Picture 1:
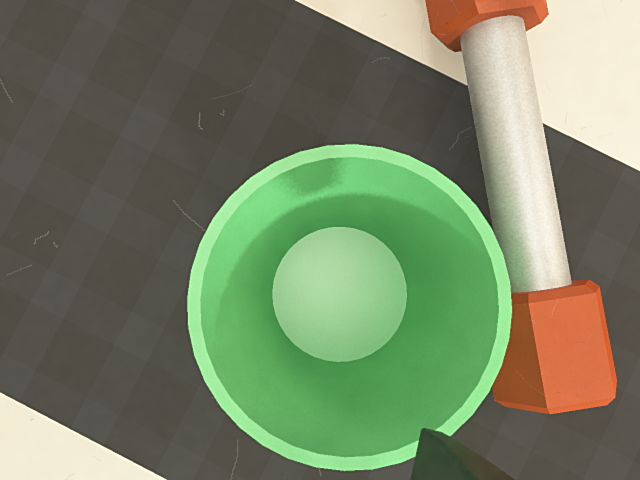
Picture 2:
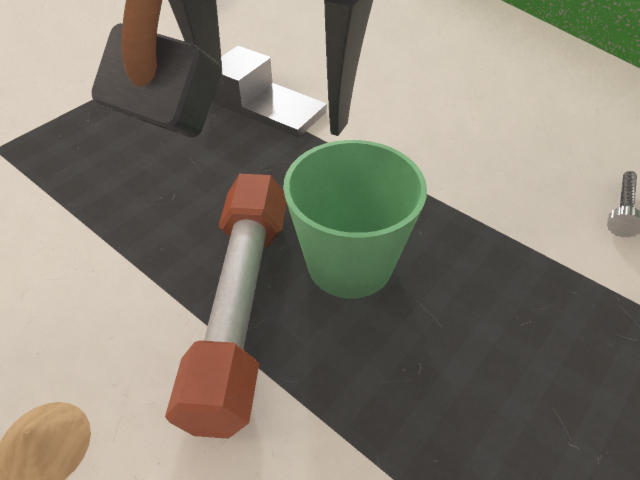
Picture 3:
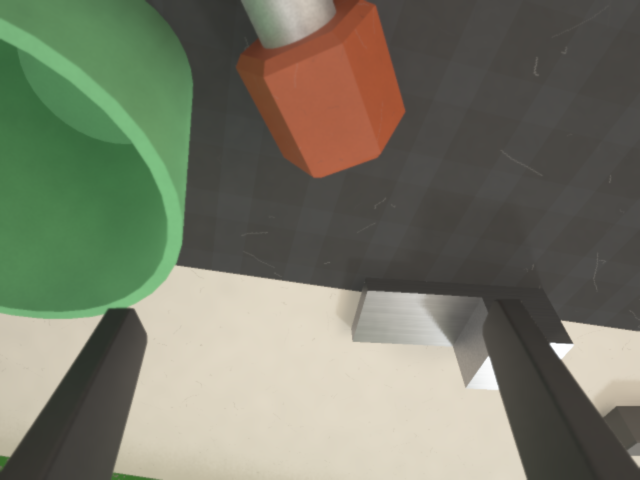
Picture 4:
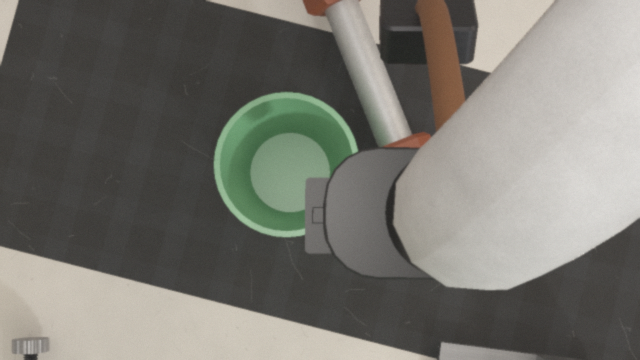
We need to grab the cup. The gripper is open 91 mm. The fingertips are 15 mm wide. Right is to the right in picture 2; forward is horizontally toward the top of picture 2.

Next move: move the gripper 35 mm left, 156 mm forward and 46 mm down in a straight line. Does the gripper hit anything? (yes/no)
no
